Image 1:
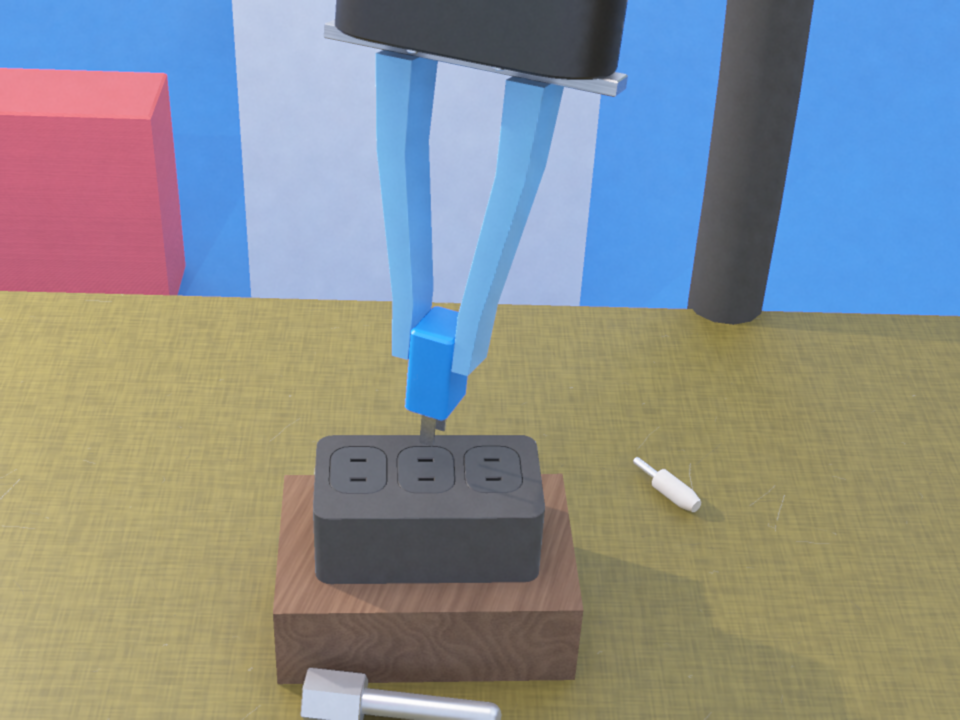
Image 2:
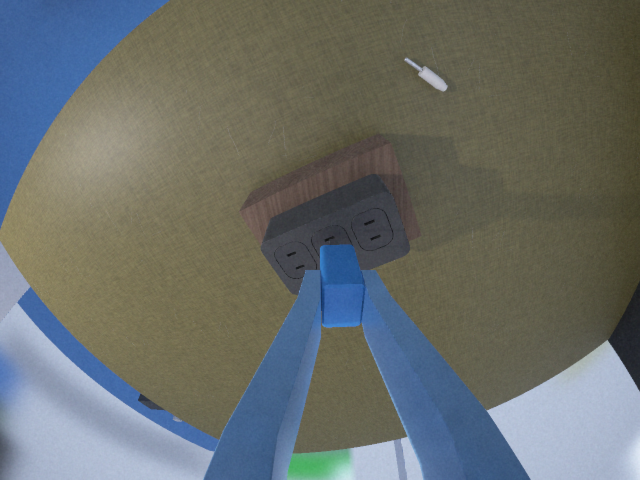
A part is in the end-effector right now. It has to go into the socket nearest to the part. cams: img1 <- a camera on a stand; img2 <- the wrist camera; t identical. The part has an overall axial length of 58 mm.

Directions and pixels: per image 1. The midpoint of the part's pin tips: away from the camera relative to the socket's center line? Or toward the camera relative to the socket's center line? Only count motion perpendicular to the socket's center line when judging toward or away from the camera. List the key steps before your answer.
Image 1: tip at (432, 436), socket at (425, 469)
Image 2: tip at (334, 248), socket at (333, 246)
Let g be the gap along the axis, d the offset away from image 1's camera, and s the offset to the right in image 1
s ≈ 2.5 mm
In image 1 it looks 14.1 mm out along the axis: 0.75 g + 0.66 d = 14.1
In image 2 it looks 1.6 mm out along the axis: 0.54 g - 0.8 d - 0.25 s = 1.6
Solving: g = 13.3 mm, d = 6.2 mm
Final answer: Away
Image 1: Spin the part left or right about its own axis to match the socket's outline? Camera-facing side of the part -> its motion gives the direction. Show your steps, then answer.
Across its tip, its midline runs from (425, 434) to (439, 438)
Matched to the socket, that would run from (425, 436) to (439, 437)
So it's rolled about 25° left
Final answer: Right
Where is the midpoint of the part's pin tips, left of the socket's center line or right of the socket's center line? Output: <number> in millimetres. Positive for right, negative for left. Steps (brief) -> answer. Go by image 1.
Tip at (432, 436), socket at (425, 469)
Gap along the axis ≈ 13.3 mm
Pushed straight in, it lands at (431, 460)
Its miss has a component of 5.6 px right
Scale that way ≈ 2.29 px/mm
Offset = 5.6 / 2.29 = 2.4 mm
Final answer: 2.4
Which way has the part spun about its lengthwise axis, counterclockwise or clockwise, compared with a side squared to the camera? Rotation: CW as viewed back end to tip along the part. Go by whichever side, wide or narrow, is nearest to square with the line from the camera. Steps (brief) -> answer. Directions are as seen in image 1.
Across its tip, its midline runs from (425, 434) to (439, 438)
Square to the camera, that would run from (425, 436) to (439, 437)
So it's rolled about 20° clockwise
Final answer: Clockwise
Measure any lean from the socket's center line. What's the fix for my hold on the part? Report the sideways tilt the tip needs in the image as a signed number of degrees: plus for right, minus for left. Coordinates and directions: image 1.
3°
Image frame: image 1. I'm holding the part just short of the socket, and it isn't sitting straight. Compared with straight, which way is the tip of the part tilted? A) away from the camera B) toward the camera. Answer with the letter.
B
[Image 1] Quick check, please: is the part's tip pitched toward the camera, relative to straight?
Yes
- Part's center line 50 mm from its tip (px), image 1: (441, 338)
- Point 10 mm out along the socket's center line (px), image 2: (334, 254)
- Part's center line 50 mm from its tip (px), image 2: (341, 298)
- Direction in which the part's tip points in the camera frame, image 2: [-0.03, -0.44, 0.90]
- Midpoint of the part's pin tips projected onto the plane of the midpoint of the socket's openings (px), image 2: (333, 238)
